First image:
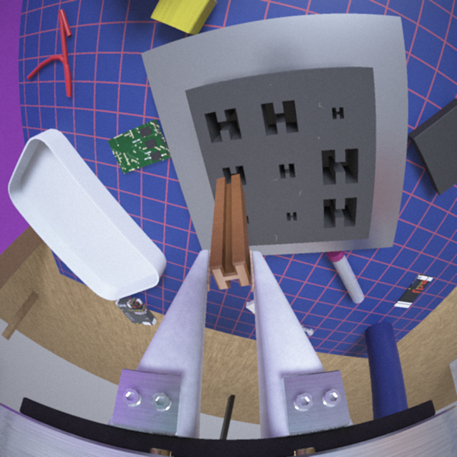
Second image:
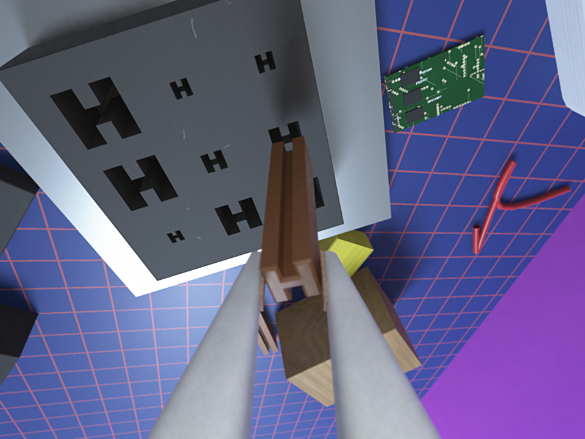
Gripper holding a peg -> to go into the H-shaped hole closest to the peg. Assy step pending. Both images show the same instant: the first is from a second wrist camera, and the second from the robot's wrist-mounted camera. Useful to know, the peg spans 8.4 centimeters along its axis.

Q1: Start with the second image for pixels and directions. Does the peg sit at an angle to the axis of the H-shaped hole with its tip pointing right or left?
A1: right
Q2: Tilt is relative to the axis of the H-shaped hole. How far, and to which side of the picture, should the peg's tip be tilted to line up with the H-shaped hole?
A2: 9° to the left
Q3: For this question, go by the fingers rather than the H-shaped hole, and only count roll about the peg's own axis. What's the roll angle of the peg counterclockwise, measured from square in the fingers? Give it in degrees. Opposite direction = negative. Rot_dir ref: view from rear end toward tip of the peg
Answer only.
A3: 16
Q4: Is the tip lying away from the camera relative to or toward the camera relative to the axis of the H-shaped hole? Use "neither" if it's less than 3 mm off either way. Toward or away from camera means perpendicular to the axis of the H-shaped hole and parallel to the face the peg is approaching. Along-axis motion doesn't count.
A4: neither
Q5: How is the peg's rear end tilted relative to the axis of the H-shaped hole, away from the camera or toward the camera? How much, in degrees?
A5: 5 degrees toward
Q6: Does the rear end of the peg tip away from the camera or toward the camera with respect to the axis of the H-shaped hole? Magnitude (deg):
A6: 5 degrees toward
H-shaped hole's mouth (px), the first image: (234, 176)
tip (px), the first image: (230, 185)
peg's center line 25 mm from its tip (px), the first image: (231, 204)
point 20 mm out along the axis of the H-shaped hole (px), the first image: (229, 188)
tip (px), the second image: (292, 153)
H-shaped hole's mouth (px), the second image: (286, 139)
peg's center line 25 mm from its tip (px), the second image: (292, 180)
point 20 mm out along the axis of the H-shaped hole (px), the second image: (293, 158)
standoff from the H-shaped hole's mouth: 15.3 mm
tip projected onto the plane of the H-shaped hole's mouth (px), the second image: (286, 139)
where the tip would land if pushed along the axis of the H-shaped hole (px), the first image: (234, 176)
